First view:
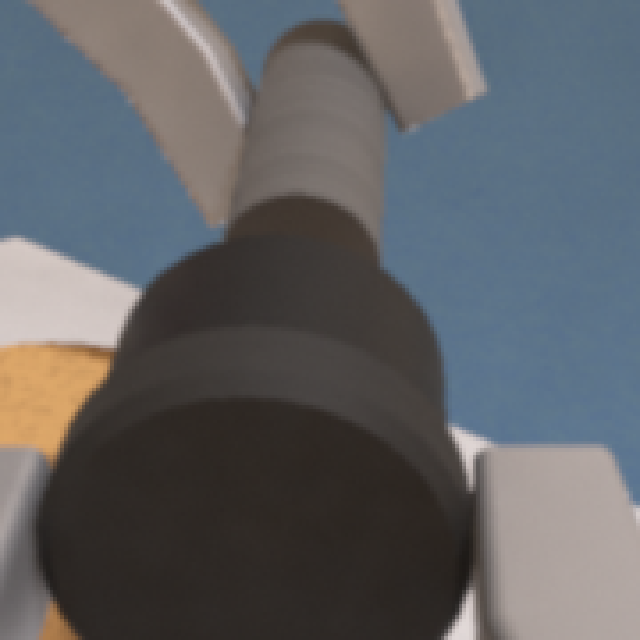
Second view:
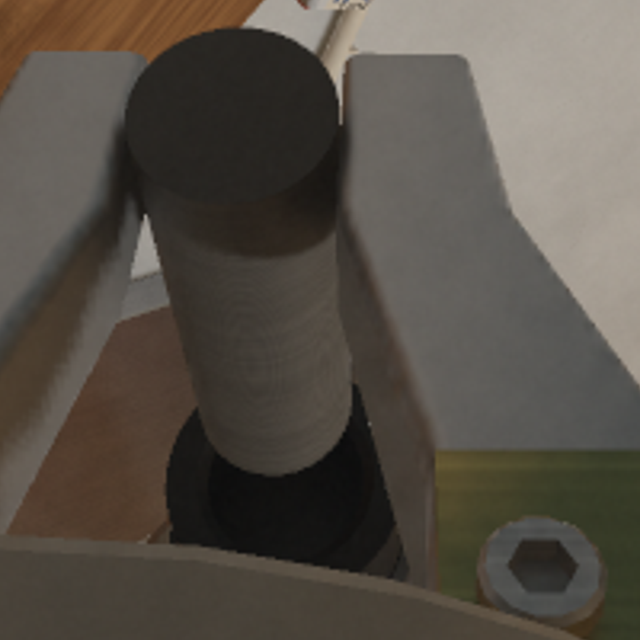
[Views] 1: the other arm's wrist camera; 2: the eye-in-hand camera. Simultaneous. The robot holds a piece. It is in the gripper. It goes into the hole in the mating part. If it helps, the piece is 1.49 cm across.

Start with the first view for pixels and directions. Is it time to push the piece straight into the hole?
Yes. It's lined up and straight, so push it straight in.
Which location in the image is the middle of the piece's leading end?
[299, 269]
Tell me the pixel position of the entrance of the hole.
[280, 384]
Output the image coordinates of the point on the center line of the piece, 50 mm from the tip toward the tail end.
[324, 82]
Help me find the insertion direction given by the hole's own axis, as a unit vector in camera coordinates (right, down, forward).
[0.00, 0.54, -0.84]
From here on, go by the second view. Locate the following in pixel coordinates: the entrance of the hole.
[285, 476]
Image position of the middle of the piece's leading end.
[276, 400]
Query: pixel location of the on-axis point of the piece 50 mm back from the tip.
[232, 113]
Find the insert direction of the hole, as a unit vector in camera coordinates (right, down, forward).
[-0.02, 0.61, 0.79]
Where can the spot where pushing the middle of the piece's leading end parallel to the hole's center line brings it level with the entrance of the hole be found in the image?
[286, 474]
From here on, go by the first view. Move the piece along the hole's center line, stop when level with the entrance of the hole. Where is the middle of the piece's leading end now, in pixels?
[283, 386]
